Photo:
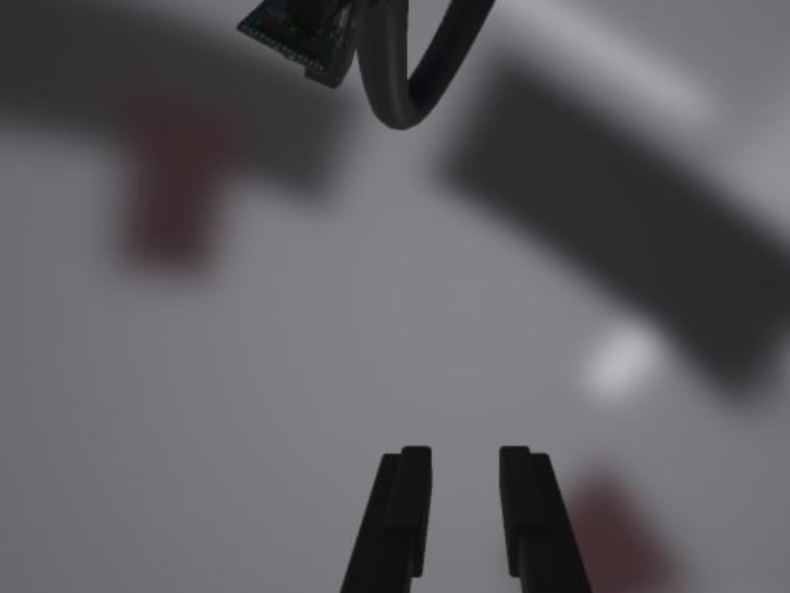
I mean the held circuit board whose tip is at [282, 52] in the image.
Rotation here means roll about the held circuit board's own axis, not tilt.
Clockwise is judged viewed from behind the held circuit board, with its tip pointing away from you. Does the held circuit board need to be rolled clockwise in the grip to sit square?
Yes
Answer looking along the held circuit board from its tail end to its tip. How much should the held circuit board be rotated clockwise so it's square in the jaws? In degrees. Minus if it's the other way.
7
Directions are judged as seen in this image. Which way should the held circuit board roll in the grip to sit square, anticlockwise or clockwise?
Anticlockwise
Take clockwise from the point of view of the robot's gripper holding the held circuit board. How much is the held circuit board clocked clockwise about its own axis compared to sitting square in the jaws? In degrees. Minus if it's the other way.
-7
